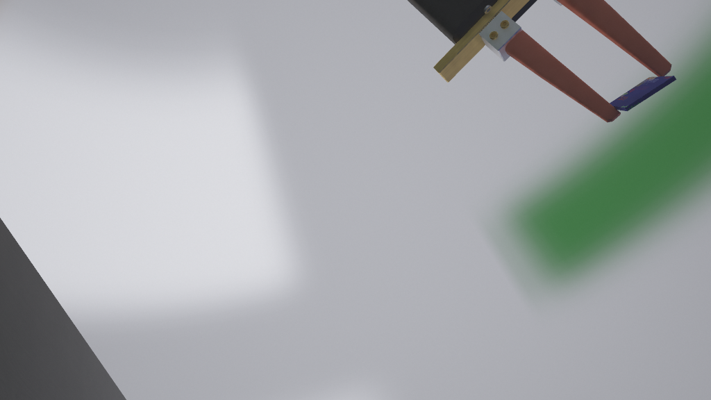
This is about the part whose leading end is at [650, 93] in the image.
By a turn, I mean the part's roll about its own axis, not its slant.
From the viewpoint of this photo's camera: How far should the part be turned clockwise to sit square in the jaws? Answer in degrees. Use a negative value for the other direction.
-9
